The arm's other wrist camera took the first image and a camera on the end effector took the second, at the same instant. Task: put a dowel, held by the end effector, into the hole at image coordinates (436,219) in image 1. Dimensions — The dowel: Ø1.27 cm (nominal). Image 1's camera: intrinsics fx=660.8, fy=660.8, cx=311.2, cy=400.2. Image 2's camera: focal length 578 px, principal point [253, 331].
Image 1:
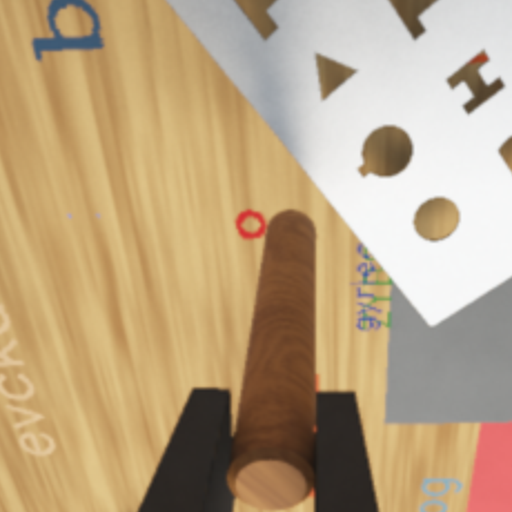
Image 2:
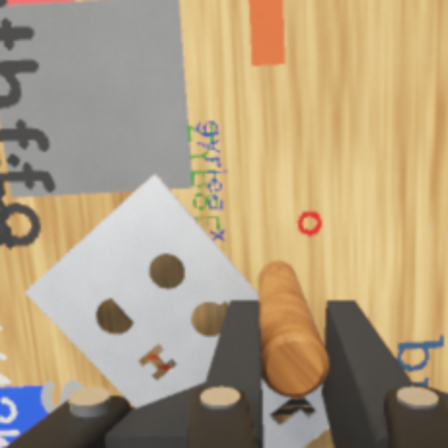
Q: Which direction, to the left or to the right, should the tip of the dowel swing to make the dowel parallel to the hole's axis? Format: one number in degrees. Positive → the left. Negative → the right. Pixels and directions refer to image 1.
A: 0

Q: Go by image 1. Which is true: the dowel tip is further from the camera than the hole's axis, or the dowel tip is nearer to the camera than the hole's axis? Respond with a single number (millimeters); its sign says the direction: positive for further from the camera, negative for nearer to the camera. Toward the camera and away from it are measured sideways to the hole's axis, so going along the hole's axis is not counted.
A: -8

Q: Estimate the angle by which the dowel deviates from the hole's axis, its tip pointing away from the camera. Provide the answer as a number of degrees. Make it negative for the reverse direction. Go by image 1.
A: 0

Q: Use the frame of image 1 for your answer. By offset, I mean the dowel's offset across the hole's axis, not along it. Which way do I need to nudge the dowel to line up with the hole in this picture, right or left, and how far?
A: Right, 37 mm

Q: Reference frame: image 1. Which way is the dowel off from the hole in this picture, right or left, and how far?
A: Left, 37 mm
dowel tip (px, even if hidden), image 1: [291, 231]
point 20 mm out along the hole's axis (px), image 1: [447, 252]
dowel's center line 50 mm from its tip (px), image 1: [282, 337]
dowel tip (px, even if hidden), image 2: [277, 278]
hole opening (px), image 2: [167, 271]
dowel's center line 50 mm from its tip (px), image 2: [284, 314]
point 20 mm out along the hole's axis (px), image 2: [158, 281]
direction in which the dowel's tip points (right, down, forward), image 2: [0.01, -0.27, 0.96]
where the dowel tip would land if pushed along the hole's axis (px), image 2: [275, 273]
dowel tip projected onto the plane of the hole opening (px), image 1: [293, 214]
